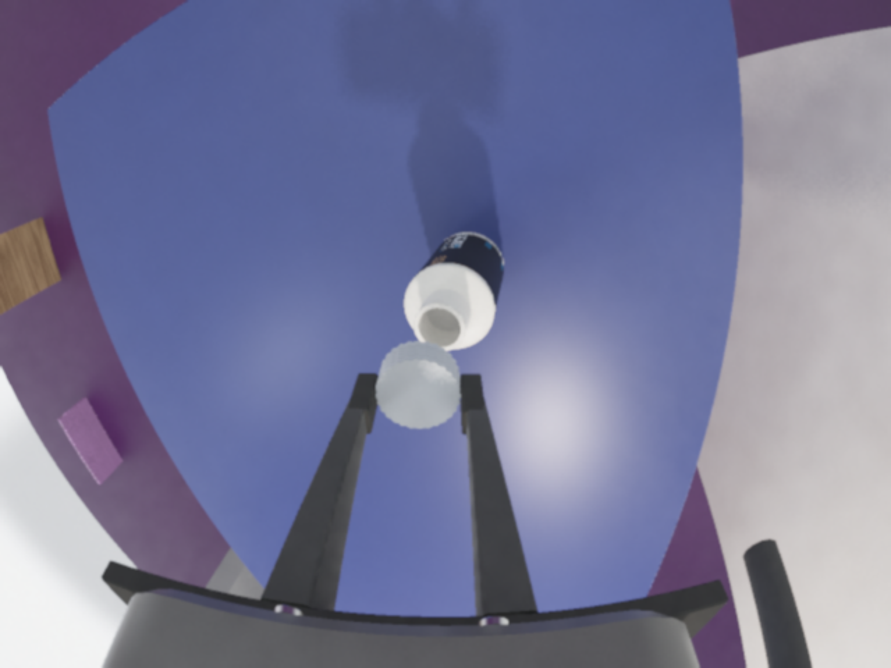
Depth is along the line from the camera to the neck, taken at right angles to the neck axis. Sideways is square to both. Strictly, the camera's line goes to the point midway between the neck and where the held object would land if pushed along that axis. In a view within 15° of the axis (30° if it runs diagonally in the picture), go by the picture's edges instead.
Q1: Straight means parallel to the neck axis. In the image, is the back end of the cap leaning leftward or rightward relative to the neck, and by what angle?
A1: Rightward, 10.3°
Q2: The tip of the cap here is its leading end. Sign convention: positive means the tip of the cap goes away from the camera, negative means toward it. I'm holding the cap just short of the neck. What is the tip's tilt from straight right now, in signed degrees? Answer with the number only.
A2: 5.6
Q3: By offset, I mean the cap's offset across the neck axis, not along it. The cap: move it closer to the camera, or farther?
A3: Closer
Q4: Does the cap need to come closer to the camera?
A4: Yes.
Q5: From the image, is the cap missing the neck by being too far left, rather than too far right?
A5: No
